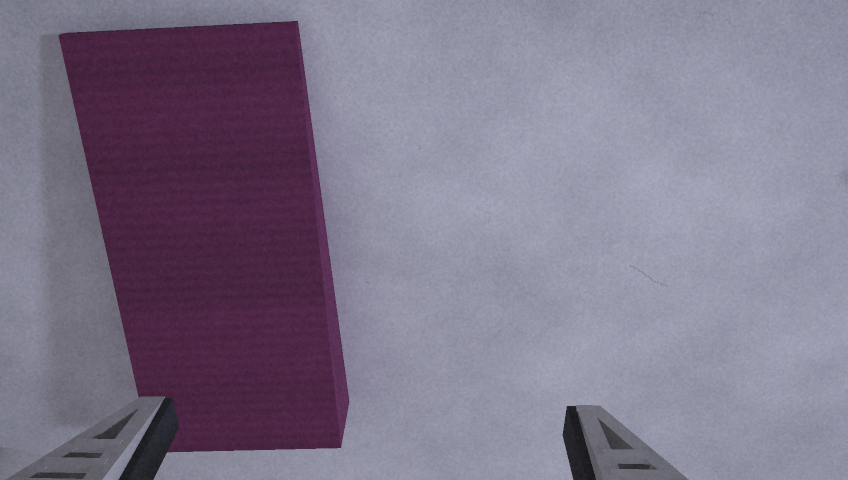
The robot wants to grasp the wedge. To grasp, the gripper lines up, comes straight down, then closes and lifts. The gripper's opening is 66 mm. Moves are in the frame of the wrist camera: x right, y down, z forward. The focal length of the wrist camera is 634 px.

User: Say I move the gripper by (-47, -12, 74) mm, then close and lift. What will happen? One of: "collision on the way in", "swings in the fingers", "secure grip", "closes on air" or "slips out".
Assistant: secure grip
